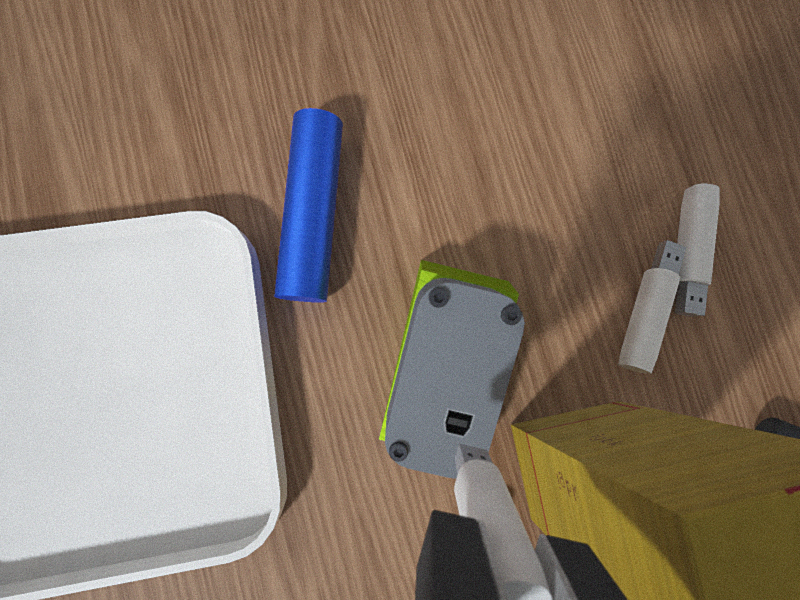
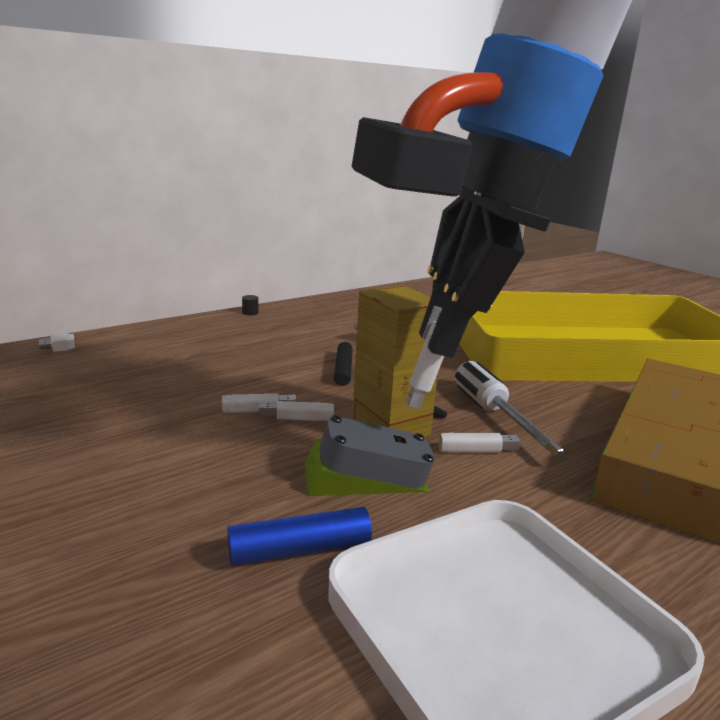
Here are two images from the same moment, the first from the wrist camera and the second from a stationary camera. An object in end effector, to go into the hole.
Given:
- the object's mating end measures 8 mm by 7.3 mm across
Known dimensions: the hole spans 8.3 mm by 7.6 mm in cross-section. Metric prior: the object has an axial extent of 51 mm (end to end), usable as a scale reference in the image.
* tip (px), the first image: (469, 458)
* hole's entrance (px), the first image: (457, 423)
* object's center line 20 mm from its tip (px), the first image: (483, 501)
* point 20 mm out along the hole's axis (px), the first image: (467, 452)
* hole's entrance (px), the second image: (400, 439)
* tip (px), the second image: (412, 405)
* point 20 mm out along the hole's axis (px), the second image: (411, 410)
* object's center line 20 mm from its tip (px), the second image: (424, 374)
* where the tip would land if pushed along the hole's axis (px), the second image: (399, 439)
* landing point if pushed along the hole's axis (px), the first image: (458, 423)
